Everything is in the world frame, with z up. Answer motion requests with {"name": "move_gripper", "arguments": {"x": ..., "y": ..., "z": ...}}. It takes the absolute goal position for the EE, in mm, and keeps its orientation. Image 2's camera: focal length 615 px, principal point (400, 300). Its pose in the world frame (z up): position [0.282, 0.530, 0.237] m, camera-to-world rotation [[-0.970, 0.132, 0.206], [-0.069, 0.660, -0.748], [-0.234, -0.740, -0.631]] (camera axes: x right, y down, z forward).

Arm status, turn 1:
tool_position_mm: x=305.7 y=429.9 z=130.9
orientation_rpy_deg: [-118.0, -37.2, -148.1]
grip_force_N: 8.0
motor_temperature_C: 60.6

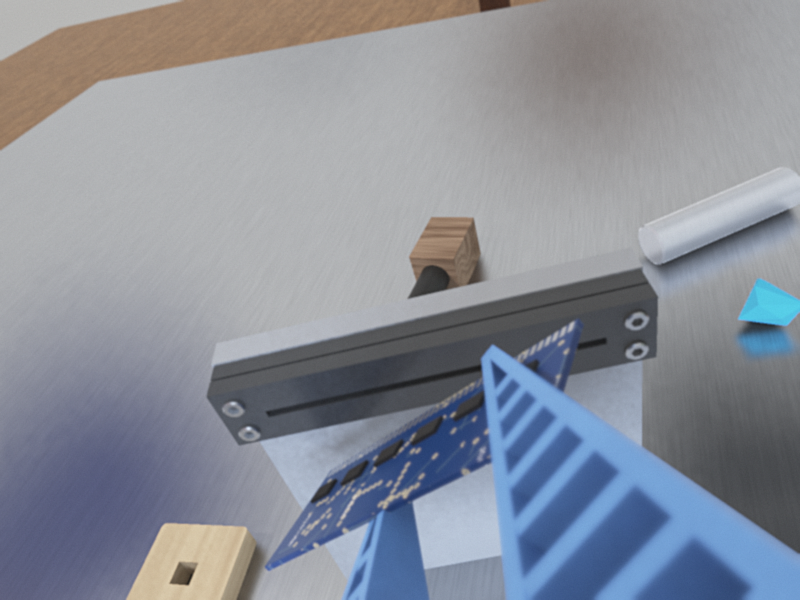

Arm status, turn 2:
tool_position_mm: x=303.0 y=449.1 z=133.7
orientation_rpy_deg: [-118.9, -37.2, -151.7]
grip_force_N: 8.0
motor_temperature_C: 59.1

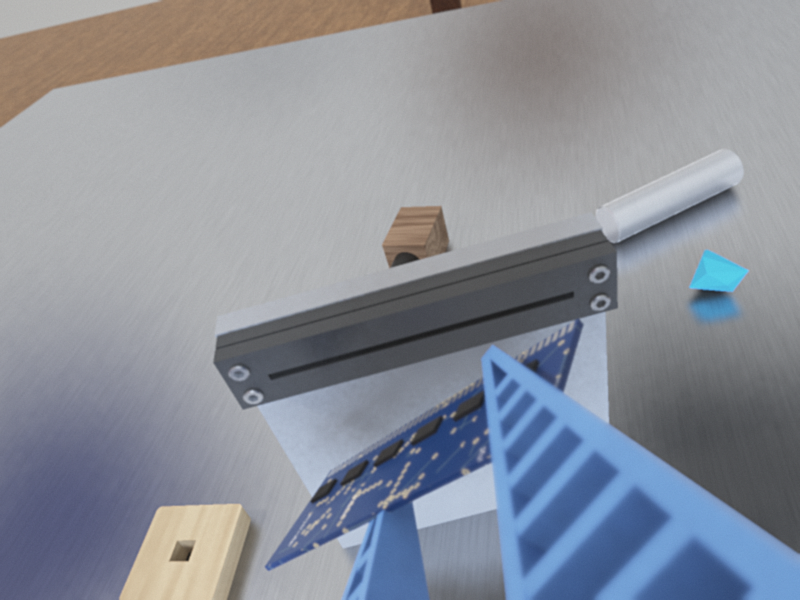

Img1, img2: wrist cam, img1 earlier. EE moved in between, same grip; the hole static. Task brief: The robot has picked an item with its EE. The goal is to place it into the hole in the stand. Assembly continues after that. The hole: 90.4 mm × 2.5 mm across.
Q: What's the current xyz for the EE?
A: x=303.0 y=449.1 z=133.7

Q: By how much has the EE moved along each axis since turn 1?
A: x=-2.7 y=19.2 z=2.8

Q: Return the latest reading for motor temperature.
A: 59.1 C

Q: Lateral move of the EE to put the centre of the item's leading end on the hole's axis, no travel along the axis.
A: {"name": "move_gripper", "arguments": {"x": 302.6, "y": 449.0, "z": 129.6}}
